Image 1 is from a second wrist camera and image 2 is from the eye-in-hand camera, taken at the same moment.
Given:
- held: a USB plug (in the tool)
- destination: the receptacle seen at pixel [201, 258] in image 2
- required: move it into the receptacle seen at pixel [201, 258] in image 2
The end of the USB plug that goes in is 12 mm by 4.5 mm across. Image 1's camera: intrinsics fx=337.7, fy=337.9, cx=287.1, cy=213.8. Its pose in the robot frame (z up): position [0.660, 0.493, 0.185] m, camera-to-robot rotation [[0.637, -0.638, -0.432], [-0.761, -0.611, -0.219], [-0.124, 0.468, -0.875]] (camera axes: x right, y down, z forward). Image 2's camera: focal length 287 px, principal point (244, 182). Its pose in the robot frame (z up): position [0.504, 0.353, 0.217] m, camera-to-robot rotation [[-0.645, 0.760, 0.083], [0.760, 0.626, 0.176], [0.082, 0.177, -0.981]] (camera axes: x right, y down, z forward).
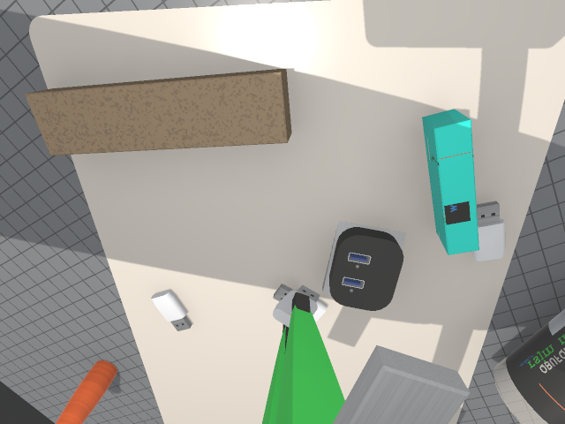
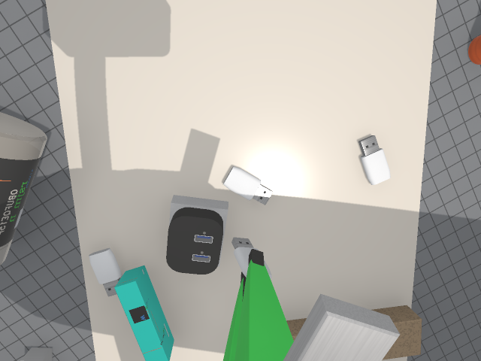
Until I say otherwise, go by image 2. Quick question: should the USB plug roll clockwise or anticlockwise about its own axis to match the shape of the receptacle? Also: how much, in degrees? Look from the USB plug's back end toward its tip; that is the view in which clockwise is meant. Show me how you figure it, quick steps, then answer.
Across its tip, its midline runs from (232, 239) to (247, 241)
Matched to the receptacle, that would run from (231, 241) to (248, 239)
So it's rolled about 11° clockwise
Answer: 11° anticlockwise
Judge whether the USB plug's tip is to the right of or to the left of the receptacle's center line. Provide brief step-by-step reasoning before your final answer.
Tip at (240, 240), receptacle at (201, 258)
Gap along the axis ≈ 8.4 mm
Pushed straight in, it lands at (239, 233)
Its miss has a component of 37.2 px to the right
Scale that way ≈ 1.38 px/mm
Offset = 37.2 / 1.38 = 27.0 mm
Answer: Right
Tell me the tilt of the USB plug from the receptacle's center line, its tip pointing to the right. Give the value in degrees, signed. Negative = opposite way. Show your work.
Tip at (240, 240)
10 mm back along its center line: (245, 249)
If it were straight, that would be at (240, 248)
The difference has a component of 4.5 px to the right
At about 1.51 px/mm, that's 4.5 / 1.51 = 3.0 mm
Its back end leans asin(3.0 / 10) = 17° that way, so its tip points to the left
Answer: -17
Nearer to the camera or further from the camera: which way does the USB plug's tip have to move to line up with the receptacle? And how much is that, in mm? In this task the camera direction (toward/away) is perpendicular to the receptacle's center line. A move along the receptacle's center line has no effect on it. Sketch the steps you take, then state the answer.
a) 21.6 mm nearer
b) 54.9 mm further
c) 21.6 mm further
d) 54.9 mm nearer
Image 2: tip at (240, 240), receptacle at (201, 258)
Image 1: tip at (310, 292), receptacle at (359, 258)
Let g be the gap along the axis, d the offset away from image 2's camera, and s the offset to the right in image 2
s ≈ 26.9 mm
In image 2 it looks -14.8 mm out along the axis: 0.59 g + 0.81 d - 0.08 s = -14.8
In image 1 it looks 13.5 mm out along the axis: 0.43 g - 0.85 d - 0.31 s = 13.5
Solving: g = 8.2 mm, d = -21.6 mm
Answer: c
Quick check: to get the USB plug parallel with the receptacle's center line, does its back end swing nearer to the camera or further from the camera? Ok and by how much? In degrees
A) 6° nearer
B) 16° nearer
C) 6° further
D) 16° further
A
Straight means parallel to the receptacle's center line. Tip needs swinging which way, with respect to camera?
Away from the camera.
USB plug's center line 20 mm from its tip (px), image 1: (298, 306)
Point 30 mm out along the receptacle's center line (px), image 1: (365, 283)
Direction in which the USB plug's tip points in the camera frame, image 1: [0.38, -0.16, 0.91]
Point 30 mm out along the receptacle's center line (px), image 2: (197, 286)
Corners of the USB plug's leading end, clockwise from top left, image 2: (233, 236), (248, 238), (246, 243), (231, 242)
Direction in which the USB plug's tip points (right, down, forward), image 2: [-0.34, -0.44, 0.83]
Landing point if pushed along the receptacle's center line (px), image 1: (310, 285)
